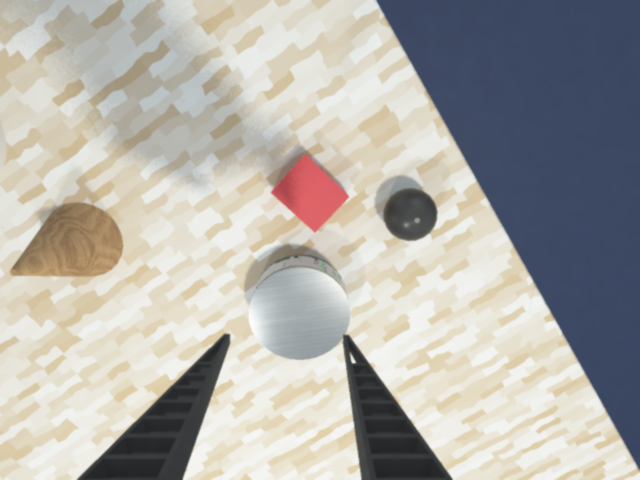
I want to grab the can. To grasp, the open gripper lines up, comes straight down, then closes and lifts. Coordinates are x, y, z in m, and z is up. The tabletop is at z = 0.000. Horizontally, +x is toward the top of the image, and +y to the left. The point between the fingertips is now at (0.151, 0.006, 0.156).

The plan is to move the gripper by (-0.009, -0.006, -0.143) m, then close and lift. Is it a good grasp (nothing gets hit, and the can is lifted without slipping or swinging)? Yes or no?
No

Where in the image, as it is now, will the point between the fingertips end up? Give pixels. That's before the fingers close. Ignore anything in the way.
(303, 262)

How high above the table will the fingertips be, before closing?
0.013 m
